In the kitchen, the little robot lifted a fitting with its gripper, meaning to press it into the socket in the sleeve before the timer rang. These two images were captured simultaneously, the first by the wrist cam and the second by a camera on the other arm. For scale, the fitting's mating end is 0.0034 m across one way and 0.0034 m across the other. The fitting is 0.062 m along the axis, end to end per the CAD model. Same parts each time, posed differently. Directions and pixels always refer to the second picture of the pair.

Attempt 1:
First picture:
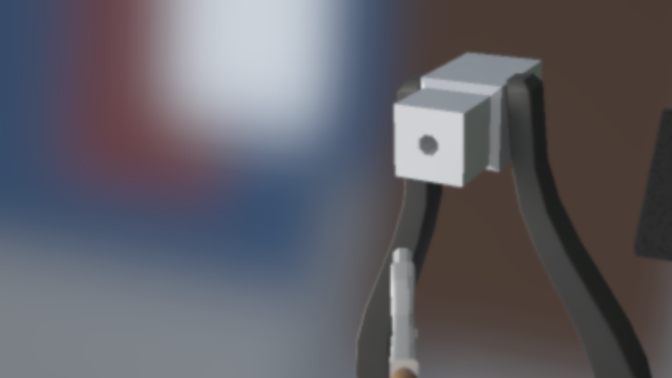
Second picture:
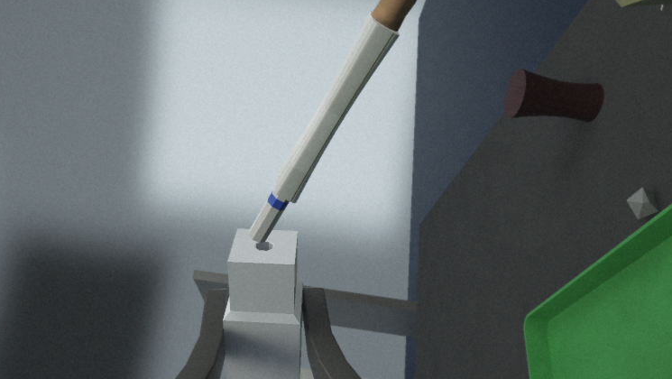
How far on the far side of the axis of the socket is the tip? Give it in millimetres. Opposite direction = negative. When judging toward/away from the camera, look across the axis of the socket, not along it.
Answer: -18

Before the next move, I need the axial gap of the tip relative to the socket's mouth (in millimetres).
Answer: 13 mm

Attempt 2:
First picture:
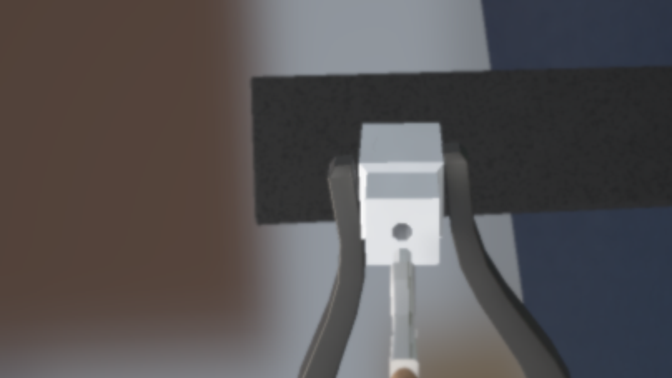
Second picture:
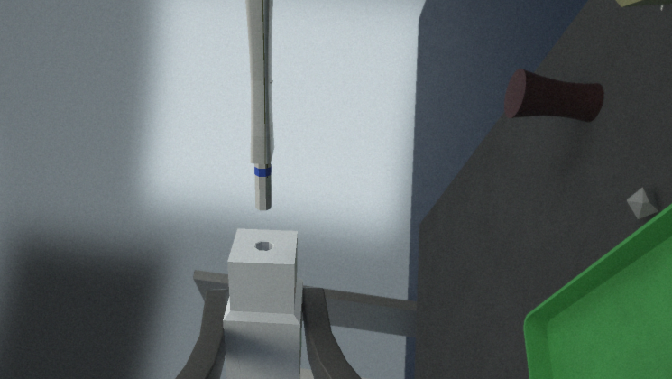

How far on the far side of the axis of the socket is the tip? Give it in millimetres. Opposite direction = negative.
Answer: 0

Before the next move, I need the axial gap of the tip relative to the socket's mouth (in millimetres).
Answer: 10 mm

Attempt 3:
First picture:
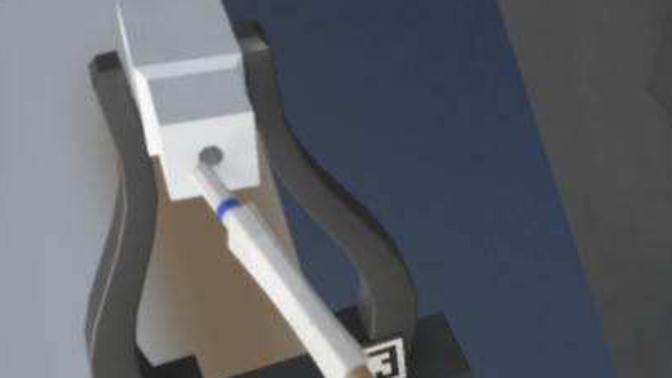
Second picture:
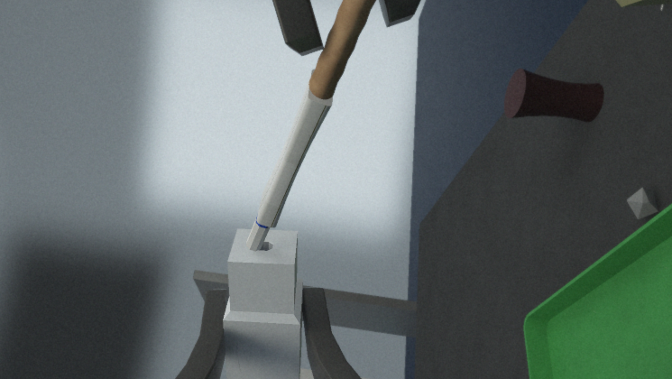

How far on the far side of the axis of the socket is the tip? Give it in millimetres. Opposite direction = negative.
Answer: -1

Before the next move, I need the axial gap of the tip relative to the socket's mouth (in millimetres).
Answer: 1 mm

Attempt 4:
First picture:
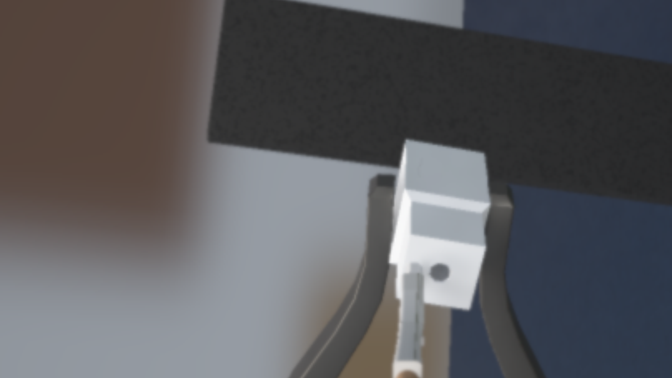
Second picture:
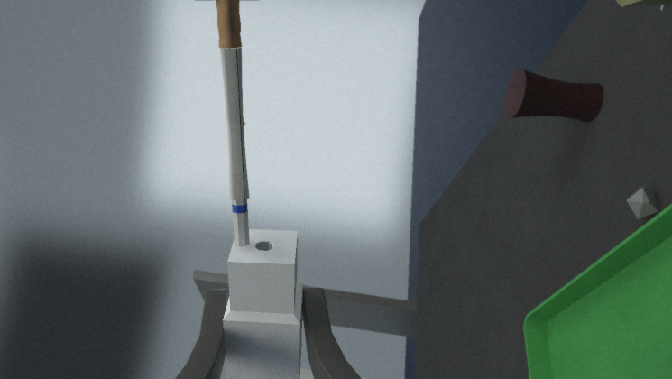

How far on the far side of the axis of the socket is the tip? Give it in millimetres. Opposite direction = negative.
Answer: 1

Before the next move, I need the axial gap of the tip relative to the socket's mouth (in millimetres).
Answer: 0 mm

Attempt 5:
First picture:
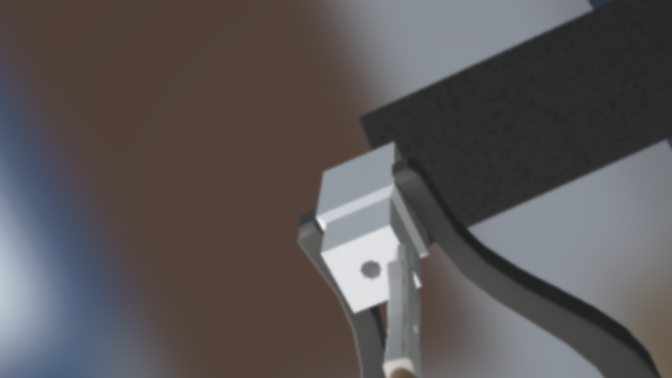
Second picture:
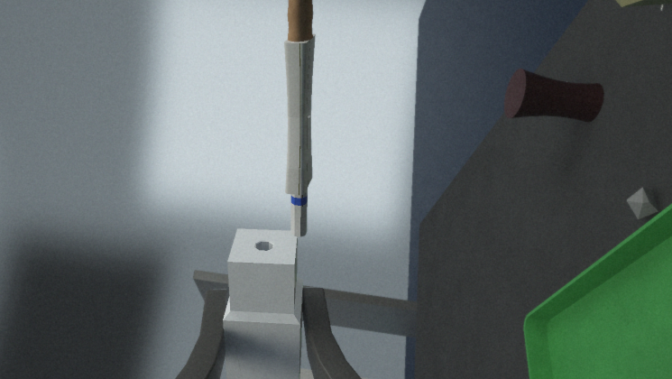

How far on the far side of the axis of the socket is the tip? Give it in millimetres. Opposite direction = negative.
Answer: 2

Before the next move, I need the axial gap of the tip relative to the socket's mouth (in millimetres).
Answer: 2 mm

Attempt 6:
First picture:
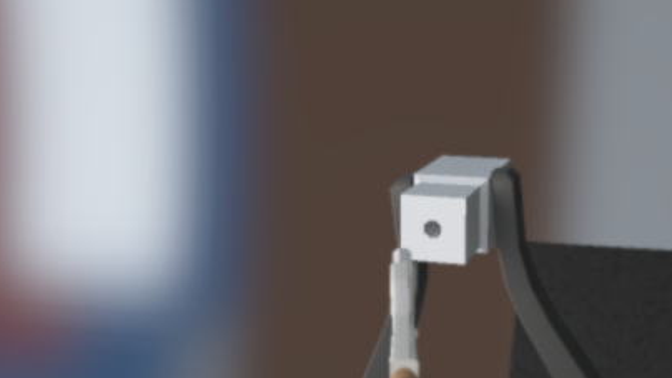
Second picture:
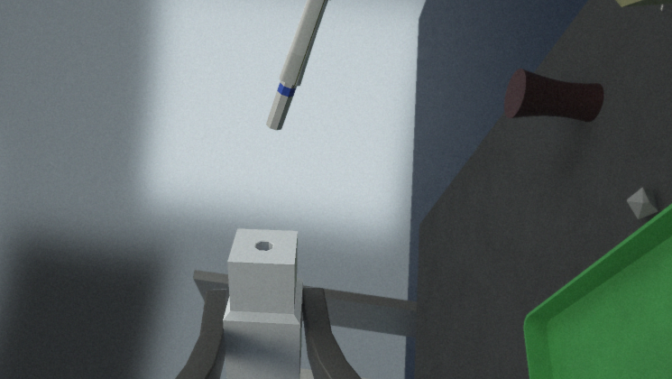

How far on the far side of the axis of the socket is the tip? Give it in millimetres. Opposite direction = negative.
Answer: 2

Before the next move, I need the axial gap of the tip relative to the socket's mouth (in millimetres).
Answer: 28 mm
